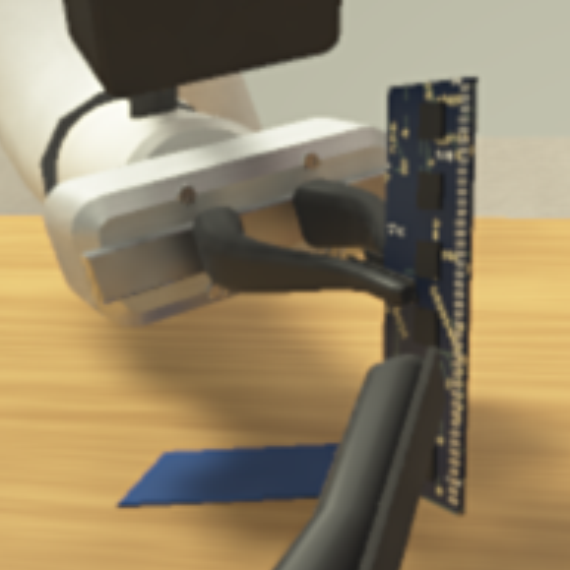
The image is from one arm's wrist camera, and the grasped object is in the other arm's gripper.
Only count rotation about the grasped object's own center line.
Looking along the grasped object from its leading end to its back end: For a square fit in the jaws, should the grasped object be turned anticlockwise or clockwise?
Anticlockwise
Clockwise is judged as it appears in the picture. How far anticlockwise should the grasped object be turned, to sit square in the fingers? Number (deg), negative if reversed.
19
